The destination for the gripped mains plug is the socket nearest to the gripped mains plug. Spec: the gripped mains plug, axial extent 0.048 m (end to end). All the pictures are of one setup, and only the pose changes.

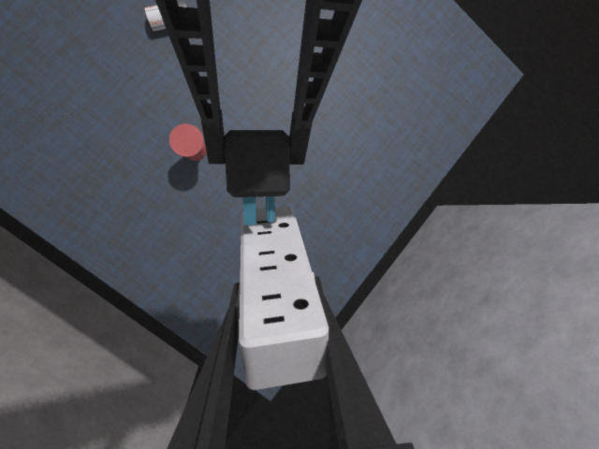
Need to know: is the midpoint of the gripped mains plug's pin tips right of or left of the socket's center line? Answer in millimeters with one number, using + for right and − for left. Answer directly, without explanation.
-7.0
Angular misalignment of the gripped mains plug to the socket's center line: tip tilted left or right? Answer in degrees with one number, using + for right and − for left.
-3
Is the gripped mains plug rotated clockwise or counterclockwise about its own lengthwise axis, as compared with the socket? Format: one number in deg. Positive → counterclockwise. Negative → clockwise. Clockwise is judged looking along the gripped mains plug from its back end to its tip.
-1
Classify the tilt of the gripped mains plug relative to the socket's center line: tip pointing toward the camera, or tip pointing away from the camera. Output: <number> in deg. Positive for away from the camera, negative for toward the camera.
-15
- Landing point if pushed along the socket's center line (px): (260, 230)
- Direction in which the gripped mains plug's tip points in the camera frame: [0.01, 0.98, 0.20]

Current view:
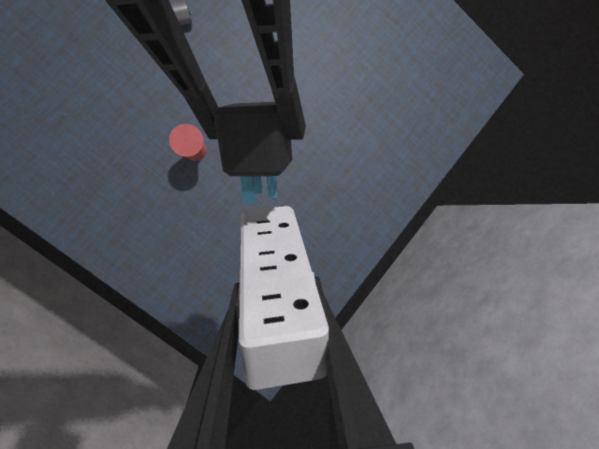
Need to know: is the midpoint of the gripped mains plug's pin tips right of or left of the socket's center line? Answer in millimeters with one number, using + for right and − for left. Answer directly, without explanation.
-4.4
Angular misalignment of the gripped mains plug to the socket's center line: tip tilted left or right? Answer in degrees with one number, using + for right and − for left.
+1
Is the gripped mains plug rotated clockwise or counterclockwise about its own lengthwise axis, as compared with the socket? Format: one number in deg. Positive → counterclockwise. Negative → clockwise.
-18
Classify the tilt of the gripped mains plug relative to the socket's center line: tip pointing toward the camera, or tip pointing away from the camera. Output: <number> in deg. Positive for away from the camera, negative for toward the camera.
-4
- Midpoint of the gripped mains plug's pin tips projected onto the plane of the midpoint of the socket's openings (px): (265, 227)
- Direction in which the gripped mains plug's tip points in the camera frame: [0.05, 0.92, 0.39]
